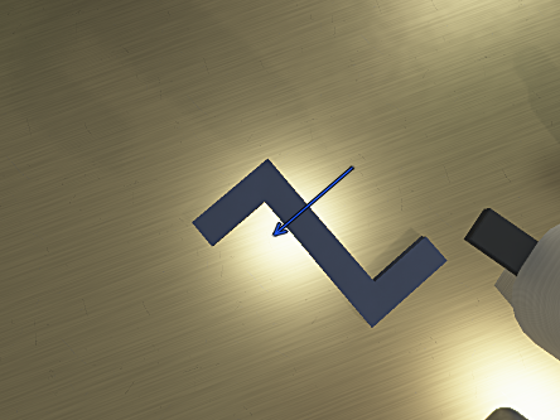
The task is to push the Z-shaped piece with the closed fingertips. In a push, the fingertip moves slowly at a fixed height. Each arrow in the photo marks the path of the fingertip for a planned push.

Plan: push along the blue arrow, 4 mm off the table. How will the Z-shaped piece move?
It slides, and turns counterclockwise by about 25° (seen from above).
